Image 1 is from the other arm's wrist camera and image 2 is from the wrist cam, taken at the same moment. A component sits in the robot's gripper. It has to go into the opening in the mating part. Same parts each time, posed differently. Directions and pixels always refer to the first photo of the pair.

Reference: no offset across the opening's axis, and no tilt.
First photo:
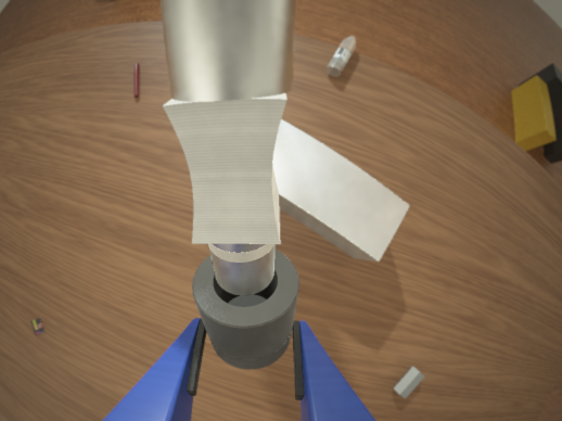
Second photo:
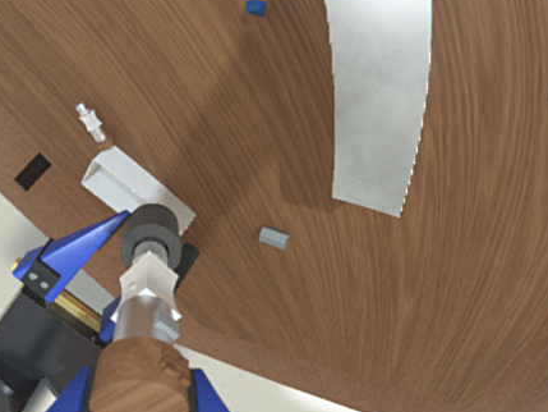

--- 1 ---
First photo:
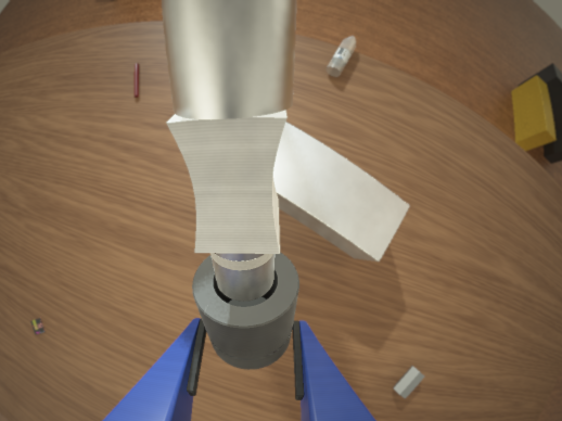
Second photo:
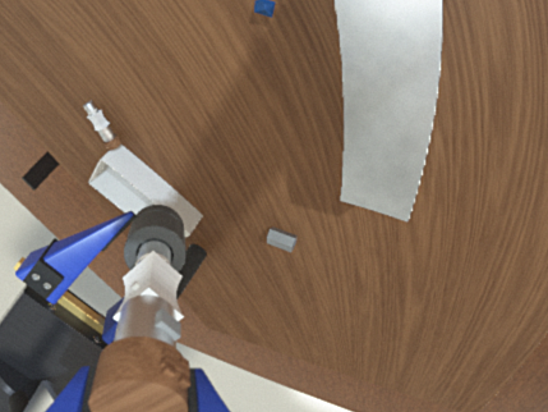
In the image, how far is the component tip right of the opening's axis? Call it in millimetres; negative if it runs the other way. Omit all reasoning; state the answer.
0
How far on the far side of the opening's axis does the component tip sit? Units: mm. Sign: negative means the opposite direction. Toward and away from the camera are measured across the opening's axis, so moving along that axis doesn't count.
0
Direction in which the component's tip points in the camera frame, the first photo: [-0.01, 0.67, 0.74]

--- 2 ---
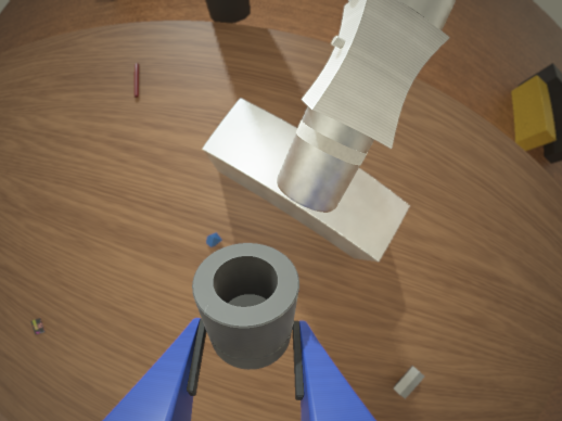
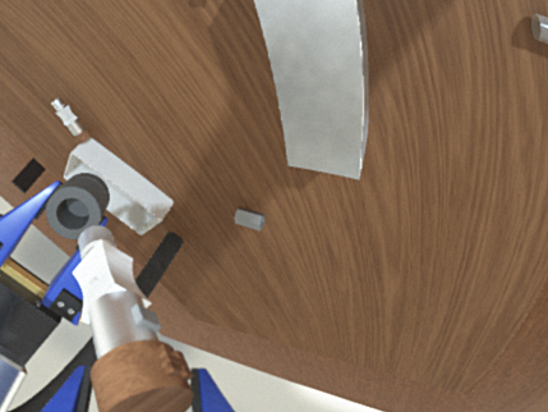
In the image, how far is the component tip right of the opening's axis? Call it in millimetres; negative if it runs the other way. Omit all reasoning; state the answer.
15
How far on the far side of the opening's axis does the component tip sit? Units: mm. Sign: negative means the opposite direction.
8
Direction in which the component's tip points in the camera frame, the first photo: [-0.34, 0.71, 0.62]

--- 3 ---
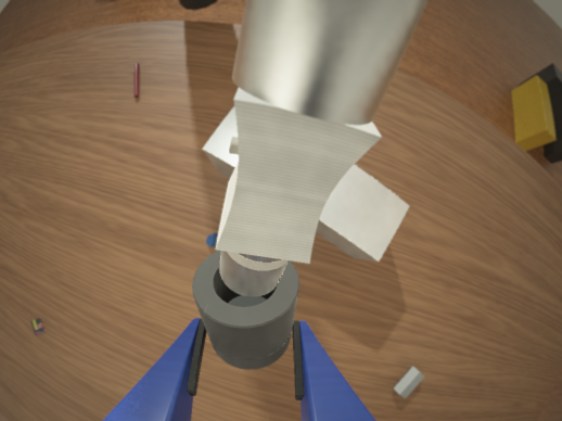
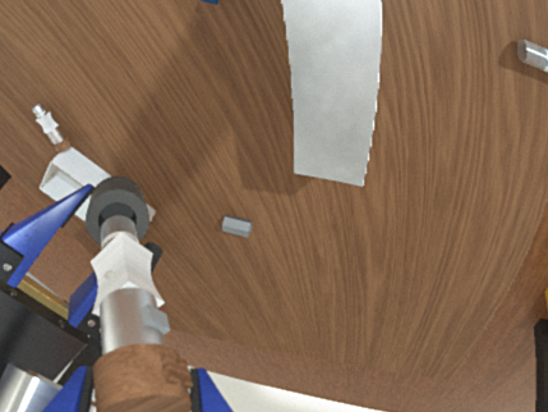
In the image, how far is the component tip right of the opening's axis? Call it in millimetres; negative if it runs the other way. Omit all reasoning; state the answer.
1
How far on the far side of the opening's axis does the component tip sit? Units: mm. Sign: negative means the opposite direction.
-2
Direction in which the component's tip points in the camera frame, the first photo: [-0.20, 0.55, 0.81]

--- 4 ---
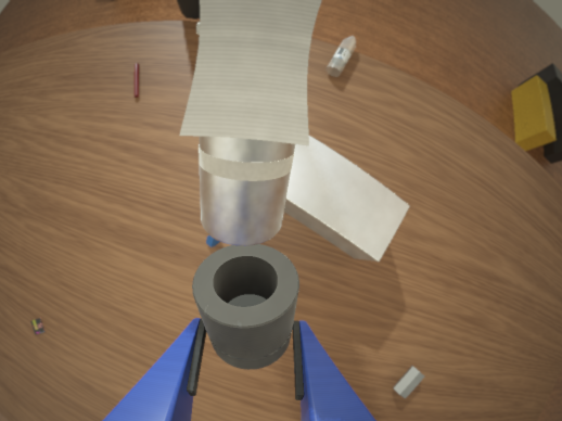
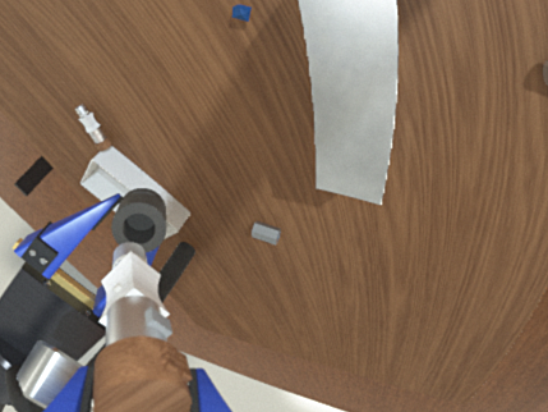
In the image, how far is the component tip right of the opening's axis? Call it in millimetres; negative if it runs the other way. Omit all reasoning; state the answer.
0
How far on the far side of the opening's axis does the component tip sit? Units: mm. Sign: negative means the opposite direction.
-5
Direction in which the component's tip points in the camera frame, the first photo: [-0.11, 0.73, 0.68]

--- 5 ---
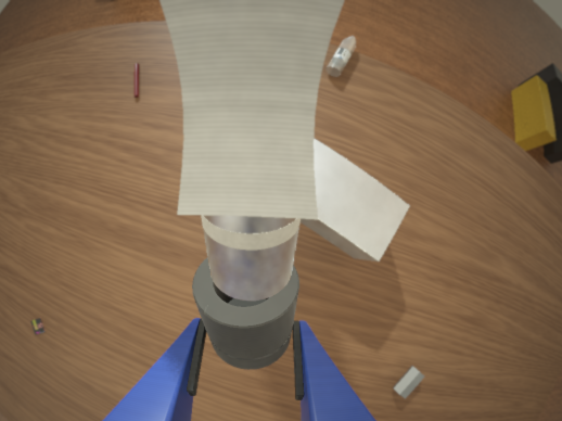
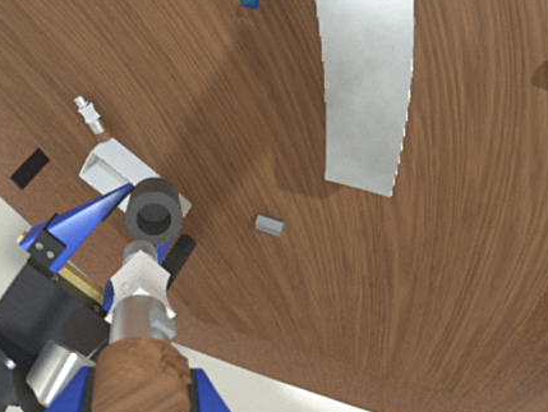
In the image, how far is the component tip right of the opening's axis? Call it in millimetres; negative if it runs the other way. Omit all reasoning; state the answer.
1
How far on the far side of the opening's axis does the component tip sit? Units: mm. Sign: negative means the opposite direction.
-12
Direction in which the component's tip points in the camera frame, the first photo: [-0.04, 0.69, 0.72]
